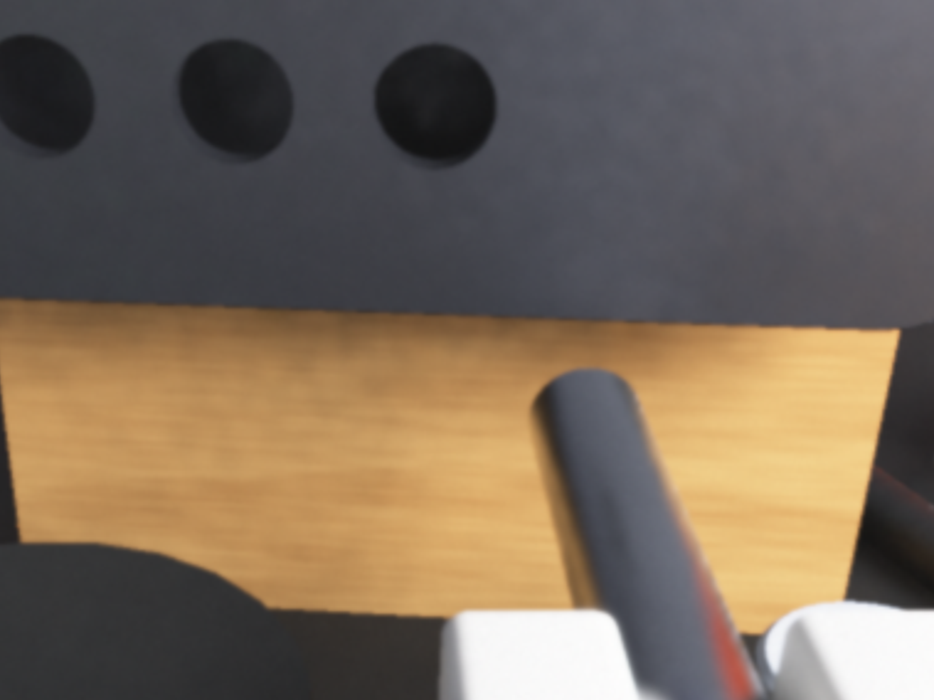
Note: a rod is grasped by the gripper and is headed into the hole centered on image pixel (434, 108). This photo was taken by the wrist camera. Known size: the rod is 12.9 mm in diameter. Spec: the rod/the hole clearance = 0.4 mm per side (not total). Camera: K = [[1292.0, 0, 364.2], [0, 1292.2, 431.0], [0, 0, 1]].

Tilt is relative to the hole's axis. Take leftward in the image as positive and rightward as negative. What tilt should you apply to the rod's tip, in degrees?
-5°
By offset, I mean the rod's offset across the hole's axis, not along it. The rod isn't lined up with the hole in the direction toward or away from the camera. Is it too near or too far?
Too far
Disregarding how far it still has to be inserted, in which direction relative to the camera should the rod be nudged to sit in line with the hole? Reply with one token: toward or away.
toward
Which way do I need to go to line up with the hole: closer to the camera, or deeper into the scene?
Closer to the camera.
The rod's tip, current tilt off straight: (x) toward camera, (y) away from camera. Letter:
x
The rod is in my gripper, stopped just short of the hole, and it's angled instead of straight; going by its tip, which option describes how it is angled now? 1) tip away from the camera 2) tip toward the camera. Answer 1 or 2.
2
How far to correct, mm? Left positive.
15 mm
